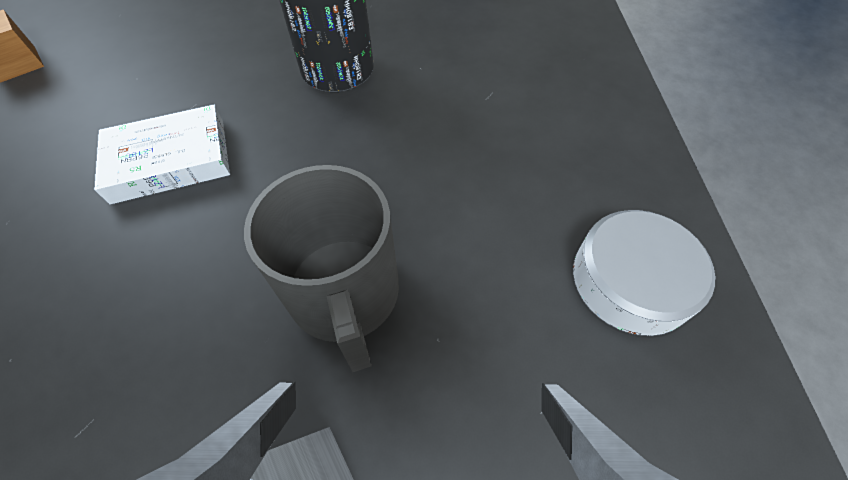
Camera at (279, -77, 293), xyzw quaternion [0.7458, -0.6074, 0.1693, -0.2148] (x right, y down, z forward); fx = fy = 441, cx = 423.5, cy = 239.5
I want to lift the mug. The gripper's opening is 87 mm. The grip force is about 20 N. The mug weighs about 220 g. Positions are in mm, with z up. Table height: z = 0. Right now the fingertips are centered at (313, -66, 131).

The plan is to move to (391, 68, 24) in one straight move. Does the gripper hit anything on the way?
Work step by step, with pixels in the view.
Path of the gripper's tip: (418, 395) to (254, 273)
Height above the table: 131 mm to 24 mm
After 126 mm, a finger hits the mug at (363, 290).
Answer: Yes.
